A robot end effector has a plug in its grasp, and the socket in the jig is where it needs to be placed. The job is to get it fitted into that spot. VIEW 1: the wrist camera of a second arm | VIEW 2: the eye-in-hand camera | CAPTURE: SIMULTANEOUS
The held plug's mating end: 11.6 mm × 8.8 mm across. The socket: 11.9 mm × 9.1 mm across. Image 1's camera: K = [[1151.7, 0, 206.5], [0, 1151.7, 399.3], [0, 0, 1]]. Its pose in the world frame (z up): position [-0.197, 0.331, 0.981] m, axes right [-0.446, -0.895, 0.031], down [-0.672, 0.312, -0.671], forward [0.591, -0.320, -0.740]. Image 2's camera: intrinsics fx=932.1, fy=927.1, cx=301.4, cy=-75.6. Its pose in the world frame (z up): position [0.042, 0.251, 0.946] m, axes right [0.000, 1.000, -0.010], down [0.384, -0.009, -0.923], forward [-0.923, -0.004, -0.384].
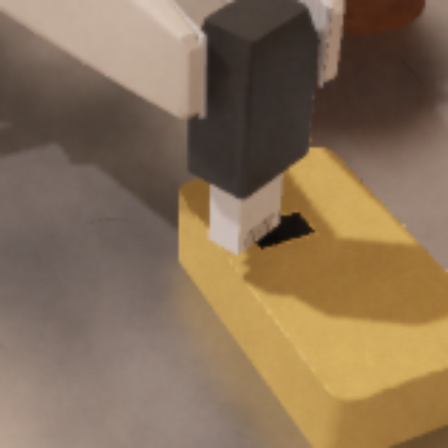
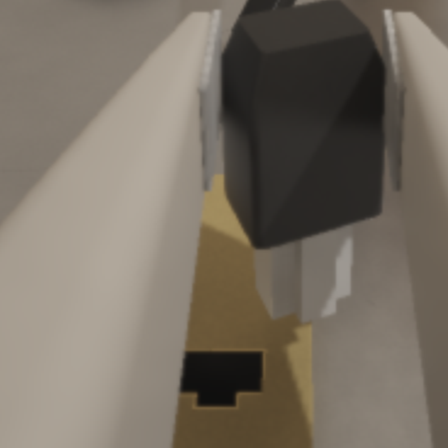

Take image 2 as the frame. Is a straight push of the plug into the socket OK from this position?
No. Roll the plug 23 degrees clockwise, as seen from its tail end. Move the plug 11.9 mm to the left and 5.4 mm nearer to the camera. Then guide it straight in.
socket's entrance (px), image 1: (280,230)
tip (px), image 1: (244,232)
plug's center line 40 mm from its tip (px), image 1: (255,28)
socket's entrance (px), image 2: (219,371)
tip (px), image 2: (302,291)
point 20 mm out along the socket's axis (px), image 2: (212,257)
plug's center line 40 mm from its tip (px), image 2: (302,42)
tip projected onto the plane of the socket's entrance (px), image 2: (303,335)
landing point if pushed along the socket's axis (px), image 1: (241,266)
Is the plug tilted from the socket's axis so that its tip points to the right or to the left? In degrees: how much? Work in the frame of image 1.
right, 1 degree
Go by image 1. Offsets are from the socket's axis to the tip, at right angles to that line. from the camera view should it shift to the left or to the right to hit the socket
to the right
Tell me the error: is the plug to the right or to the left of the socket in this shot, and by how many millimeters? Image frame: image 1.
To the left, 6.6 millimeters
